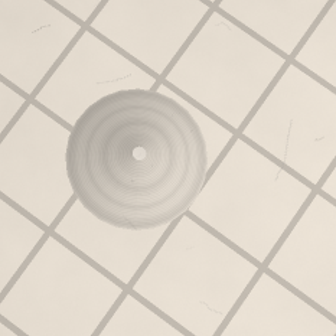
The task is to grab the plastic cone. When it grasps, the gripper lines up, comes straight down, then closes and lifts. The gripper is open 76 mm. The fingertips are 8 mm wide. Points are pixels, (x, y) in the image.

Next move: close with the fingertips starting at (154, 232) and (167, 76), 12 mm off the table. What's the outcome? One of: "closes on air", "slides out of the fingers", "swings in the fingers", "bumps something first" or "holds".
slides out of the fingers
